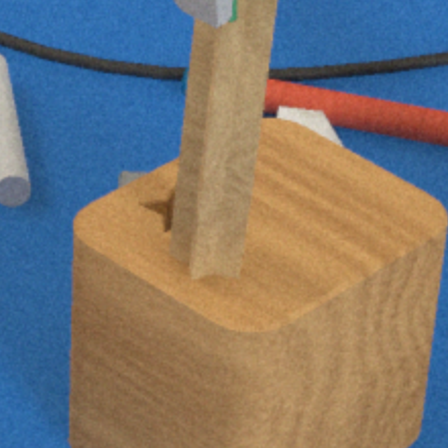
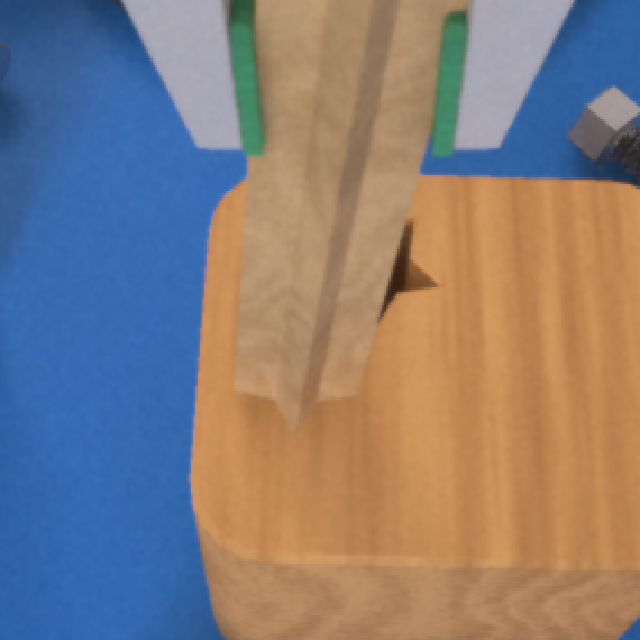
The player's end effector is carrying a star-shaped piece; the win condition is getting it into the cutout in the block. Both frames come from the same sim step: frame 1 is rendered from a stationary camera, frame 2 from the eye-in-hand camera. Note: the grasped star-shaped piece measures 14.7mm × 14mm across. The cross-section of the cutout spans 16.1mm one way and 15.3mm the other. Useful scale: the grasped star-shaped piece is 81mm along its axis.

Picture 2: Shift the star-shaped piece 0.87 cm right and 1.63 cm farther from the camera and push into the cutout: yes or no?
No. Swing the star-shaped piece's upper end 3° left, pivoting on its tip. Then make that move, and push it straight in.
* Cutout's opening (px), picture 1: [184, 209]
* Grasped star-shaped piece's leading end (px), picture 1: [208, 260]
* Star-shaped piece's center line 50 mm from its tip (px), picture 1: [237, 27]
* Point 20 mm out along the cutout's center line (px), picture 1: [189, 121]
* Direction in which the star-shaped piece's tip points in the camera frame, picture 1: [-0.13, 0.79, 0.60]
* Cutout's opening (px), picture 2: [376, 264]
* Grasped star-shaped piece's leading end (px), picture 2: [296, 374]
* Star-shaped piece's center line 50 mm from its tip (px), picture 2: [332, 150]
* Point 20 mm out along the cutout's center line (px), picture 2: [387, 180]
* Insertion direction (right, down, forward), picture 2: [-0.04, 0.51, 0.86]
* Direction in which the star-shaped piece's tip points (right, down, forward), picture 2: [-0.10, 0.49, 0.86]
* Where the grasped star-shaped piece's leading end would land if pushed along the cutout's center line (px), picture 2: [296, 376]
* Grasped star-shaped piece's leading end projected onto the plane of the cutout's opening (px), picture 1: [208, 263]
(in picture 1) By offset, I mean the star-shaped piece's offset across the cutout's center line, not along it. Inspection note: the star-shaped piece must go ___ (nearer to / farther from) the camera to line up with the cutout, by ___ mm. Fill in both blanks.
Farther from, 17.7 mm
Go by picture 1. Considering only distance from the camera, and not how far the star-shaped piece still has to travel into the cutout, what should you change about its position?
Move it farther from the camera
